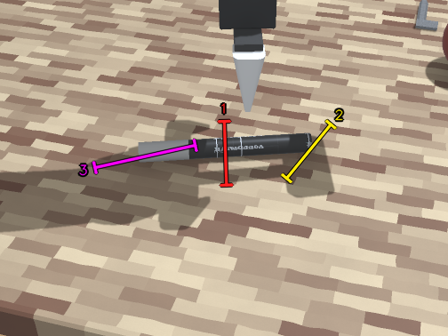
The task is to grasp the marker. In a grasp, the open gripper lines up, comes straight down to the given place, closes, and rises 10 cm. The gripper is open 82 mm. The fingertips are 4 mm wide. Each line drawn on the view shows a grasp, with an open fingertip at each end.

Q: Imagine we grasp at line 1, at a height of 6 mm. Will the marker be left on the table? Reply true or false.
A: false
